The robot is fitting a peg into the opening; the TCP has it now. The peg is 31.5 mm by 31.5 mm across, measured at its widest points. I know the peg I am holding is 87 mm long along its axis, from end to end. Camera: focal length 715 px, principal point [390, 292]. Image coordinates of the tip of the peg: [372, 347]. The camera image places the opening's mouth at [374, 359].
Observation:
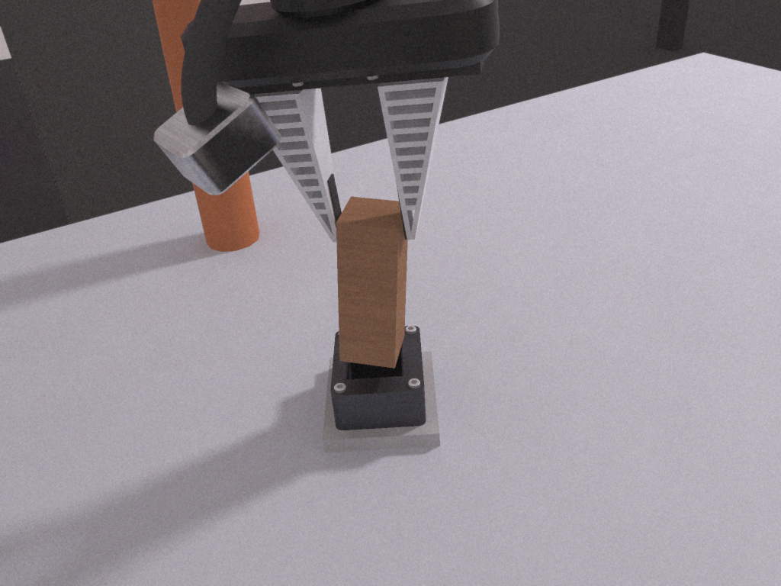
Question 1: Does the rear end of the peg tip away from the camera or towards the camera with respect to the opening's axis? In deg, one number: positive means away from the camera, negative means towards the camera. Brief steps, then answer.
If it were straight, the peg would be seen about 53° from end-on
It's seen about 53° from end-on
Its rear end leans 53 - 53 = 0°
Final answer: 0
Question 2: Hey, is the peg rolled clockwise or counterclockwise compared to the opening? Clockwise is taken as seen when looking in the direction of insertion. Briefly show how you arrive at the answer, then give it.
Across its leading end, its midline runs from [346, 344] to [399, 351]
Matched to the opening, that would run from [345, 347] to [400, 348]
So it's rolled about 12° clockwise
Final answer: clockwise
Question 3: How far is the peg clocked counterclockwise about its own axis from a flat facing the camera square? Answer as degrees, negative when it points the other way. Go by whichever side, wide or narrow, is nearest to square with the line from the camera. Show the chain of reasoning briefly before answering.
Across its leading end, its midline runs from [346, 344] to [399, 351]
Square to the camera, that would run from [345, 347] to [400, 347]
So it's rolled about 12° clockwise
Final answer: -12
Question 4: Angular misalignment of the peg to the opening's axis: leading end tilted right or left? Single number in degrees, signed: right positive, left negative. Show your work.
Leading end at [372, 347]
50 mm back along its center line: [373, 273]
If it were straight, that would be at [365, 274]
The difference has a component of 7.9 px right
At about 1.86 px/mm, that's 7.9 / 1.86 = 4.2 mm
Its rear end leans asin(4.2 / 50) = 5° that way, so its leading end points left
Final answer: -5
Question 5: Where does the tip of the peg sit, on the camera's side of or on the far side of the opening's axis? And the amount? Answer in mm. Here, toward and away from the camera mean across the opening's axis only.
camera's side, 3.2 mm
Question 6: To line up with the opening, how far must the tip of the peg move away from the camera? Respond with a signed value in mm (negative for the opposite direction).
+3.2
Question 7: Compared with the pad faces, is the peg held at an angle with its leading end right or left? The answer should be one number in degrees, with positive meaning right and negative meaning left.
-9
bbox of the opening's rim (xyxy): [346, 341, 402, 378]
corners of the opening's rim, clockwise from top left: [348, 344], [400, 341], [402, 375], [346, 378]
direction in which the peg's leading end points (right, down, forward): [-0.02, 0.84, 0.54]
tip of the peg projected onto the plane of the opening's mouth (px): [374, 363]
